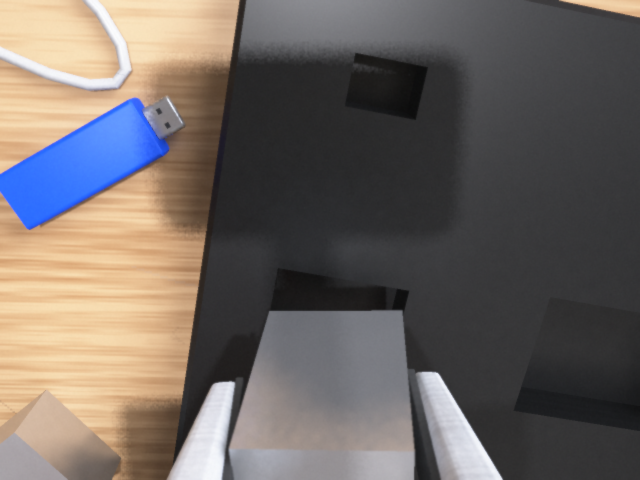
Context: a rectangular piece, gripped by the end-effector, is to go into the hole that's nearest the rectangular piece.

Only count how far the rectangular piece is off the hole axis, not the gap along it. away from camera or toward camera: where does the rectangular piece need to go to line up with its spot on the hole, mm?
toward camera, 1.0 mm
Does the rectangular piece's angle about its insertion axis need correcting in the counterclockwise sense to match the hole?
No.
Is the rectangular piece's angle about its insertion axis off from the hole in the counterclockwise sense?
Yes.
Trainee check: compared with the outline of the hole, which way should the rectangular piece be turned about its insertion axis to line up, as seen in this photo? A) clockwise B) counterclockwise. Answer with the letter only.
A
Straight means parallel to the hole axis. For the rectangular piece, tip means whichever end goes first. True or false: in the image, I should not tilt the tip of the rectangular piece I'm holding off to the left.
False
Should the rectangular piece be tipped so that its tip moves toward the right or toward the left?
Its tip should move toward the left.
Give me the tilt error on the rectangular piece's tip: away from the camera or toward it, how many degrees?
Toward the camera, 5°
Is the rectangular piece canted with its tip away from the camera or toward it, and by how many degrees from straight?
Tip toward the camera, 5°
